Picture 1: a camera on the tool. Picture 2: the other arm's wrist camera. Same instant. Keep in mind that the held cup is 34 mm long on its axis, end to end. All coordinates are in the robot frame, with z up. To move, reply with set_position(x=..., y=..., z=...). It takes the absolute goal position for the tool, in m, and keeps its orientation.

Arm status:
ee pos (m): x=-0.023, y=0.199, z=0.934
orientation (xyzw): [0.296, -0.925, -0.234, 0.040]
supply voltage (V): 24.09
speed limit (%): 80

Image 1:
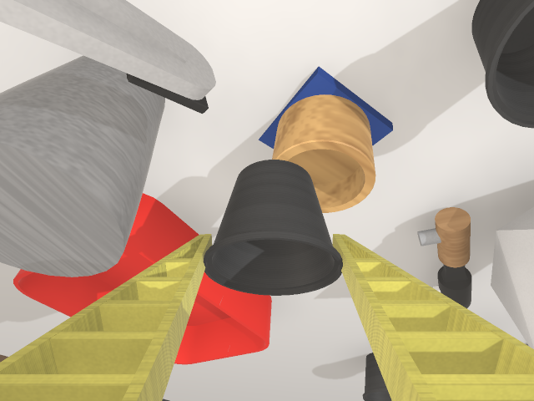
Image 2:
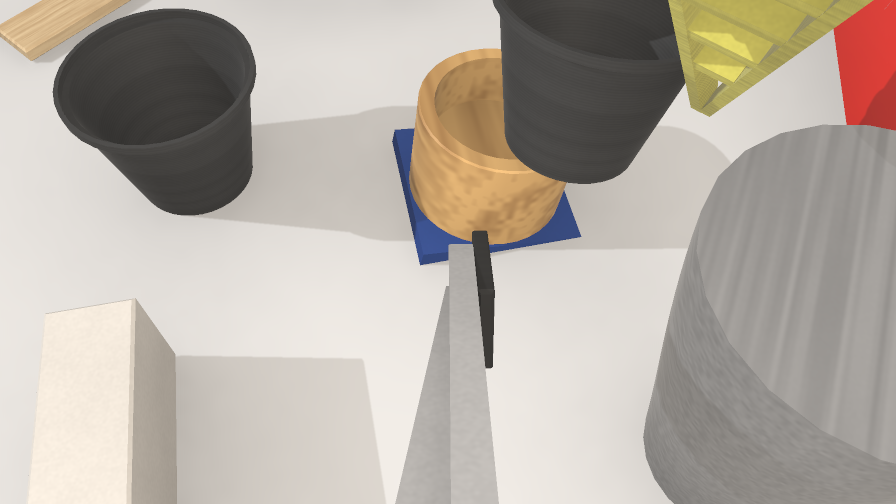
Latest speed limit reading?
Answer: 80%
